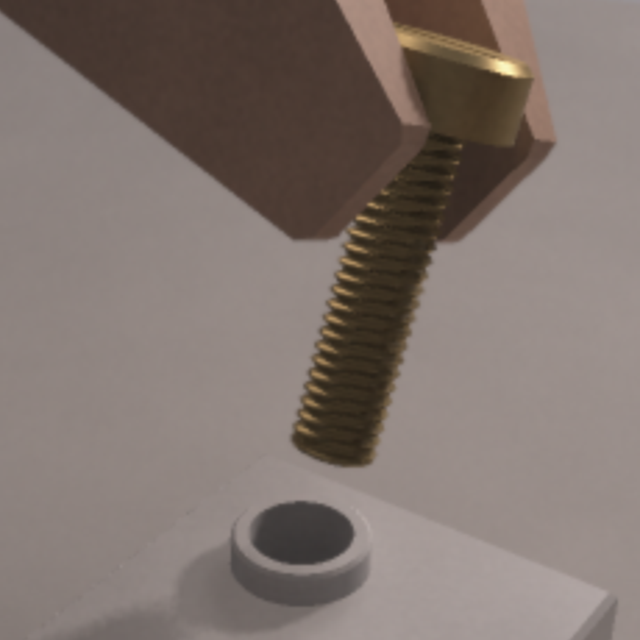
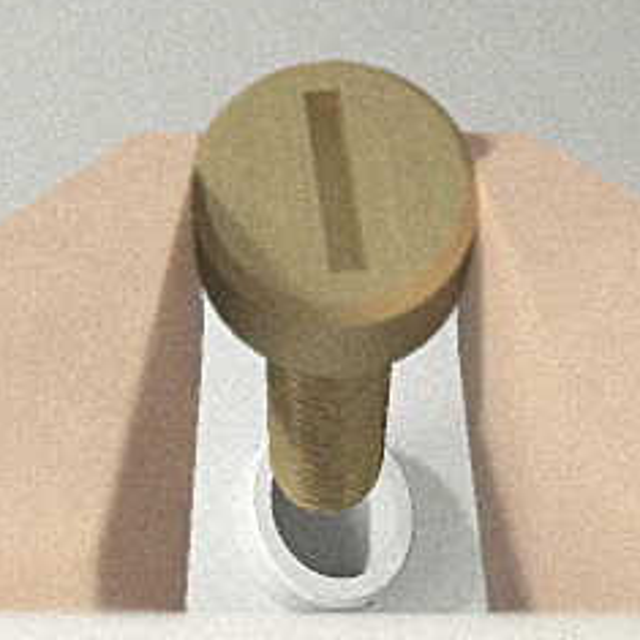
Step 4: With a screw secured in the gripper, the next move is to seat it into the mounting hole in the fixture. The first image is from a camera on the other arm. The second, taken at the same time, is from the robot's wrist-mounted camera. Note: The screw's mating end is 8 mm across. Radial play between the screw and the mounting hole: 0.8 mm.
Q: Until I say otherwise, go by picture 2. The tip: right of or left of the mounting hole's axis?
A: Left

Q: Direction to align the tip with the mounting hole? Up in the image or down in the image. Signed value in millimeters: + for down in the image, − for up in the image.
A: 0.4

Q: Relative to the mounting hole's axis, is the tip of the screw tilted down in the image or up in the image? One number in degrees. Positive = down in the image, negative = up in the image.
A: 1

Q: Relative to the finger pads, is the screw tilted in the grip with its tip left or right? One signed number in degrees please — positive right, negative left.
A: 0

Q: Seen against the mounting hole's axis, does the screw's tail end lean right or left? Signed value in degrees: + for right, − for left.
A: -20

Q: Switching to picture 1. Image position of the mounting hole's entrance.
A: (301, 532)

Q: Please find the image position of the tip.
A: (331, 450)

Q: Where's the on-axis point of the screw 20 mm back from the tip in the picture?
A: (392, 234)

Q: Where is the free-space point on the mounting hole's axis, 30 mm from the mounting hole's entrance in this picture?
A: (304, 229)

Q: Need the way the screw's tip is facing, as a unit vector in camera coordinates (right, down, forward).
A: [-0.26, 0.91, 0.33]

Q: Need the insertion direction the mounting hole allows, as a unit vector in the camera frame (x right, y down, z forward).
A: [-0.02, 0.82, 0.57]

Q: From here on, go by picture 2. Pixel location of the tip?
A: (325, 454)

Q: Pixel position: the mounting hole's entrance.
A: (333, 504)

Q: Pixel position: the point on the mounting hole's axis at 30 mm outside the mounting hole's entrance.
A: (515, 329)

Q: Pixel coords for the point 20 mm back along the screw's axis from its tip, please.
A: (330, 319)

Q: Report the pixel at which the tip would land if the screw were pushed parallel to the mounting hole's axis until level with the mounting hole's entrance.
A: (288, 492)

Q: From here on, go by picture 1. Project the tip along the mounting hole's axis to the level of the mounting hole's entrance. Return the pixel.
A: (330, 518)

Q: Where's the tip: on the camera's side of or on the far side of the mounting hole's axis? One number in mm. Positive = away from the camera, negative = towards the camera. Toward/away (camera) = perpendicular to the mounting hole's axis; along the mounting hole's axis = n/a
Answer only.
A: 2.2

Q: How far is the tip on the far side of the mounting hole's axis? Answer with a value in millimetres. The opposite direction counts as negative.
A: 2.2

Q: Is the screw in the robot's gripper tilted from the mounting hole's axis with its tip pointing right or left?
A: Left

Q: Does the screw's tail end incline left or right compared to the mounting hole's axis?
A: Right
